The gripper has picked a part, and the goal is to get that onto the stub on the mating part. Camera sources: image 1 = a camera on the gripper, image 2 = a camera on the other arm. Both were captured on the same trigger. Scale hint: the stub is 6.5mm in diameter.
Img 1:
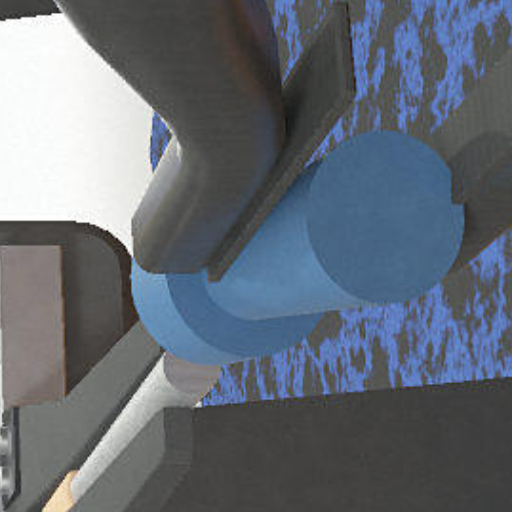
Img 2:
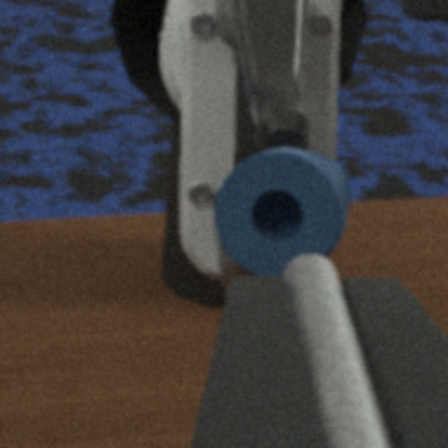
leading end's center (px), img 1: [210, 280]
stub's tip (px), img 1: [191, 365]
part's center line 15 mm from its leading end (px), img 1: [288, 252]
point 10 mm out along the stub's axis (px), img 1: [217, 334]
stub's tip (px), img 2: [309, 280]
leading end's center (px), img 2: [276, 215]
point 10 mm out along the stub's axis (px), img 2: [302, 253]
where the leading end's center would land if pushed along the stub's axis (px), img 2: [286, 258]
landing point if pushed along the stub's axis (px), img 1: [166, 341]
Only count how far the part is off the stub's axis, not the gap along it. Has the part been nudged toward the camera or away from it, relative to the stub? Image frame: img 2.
Toward it
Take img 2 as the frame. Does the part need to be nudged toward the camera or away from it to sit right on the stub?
Away from it
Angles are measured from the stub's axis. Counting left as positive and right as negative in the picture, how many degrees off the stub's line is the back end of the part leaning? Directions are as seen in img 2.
-10°
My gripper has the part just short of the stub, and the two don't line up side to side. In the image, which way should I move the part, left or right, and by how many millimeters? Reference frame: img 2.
Right, 2.1 mm
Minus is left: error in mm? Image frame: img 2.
-2.1 mm
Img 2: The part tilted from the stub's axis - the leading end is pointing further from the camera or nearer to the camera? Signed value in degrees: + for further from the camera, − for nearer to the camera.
-13
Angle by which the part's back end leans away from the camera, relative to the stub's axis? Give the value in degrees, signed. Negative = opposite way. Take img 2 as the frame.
13
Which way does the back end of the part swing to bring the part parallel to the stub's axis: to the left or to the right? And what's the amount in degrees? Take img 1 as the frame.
10° left
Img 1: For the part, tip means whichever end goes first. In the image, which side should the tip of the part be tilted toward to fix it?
Right
